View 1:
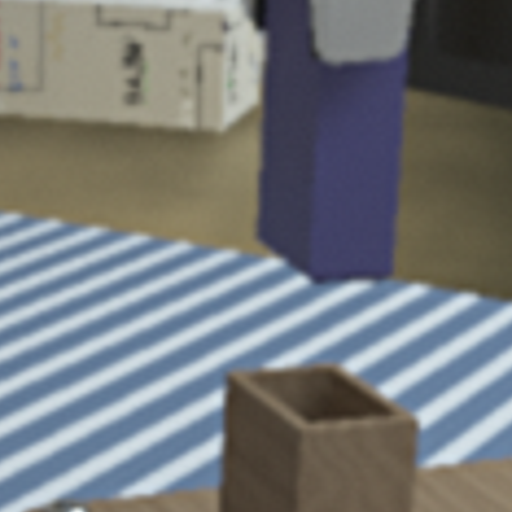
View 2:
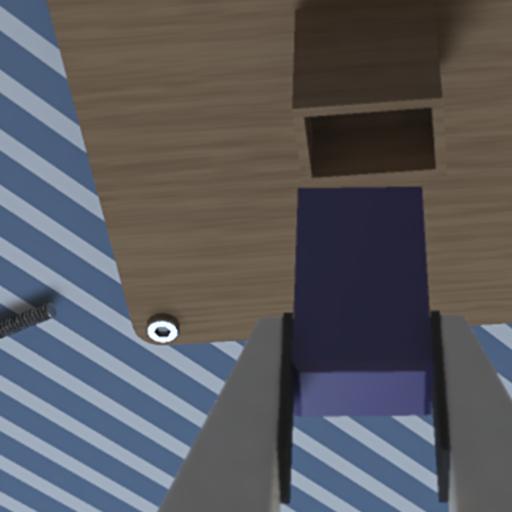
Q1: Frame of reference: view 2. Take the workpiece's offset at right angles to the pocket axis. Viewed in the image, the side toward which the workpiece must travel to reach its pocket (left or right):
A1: Right

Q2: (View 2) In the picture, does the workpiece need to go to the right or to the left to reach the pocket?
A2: It needs to go to the right.

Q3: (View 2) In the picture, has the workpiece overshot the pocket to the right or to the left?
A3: It has overshot to the left.

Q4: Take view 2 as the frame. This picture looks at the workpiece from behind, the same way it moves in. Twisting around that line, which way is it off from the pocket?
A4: Clockwise.

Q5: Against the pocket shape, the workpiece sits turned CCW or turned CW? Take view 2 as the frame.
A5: CW

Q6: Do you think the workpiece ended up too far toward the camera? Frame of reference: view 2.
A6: Yes

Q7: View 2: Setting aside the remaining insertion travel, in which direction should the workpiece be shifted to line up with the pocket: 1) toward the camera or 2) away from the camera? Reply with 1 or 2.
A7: 2
